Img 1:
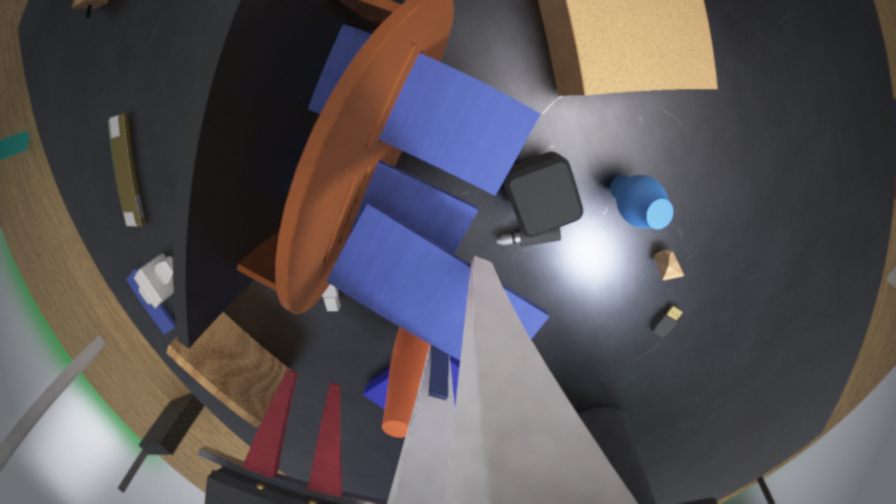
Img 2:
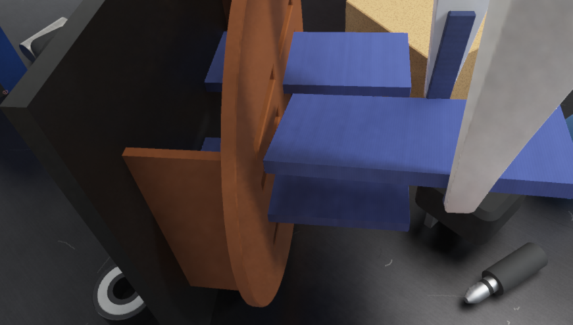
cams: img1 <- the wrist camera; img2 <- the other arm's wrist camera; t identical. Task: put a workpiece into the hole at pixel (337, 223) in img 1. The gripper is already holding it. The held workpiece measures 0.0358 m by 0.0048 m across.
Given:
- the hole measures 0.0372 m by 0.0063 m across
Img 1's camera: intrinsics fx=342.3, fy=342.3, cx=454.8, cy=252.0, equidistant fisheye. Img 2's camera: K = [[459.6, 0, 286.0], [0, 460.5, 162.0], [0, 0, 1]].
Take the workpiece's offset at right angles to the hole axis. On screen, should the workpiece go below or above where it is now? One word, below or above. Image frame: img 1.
above

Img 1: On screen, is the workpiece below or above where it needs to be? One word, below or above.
below

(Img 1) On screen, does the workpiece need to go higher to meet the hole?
Yes

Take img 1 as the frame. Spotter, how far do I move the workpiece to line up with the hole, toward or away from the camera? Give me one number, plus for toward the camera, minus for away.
+5.5 mm

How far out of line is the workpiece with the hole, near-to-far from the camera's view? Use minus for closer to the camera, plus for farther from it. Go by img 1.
+5.5 mm

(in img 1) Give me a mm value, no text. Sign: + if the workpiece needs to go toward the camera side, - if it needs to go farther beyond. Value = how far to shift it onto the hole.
5.5

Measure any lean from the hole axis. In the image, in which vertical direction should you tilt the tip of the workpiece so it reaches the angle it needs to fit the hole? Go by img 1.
Down

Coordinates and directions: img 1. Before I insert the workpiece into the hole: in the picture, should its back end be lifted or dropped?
Lifted

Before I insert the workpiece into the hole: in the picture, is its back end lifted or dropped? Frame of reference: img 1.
Dropped
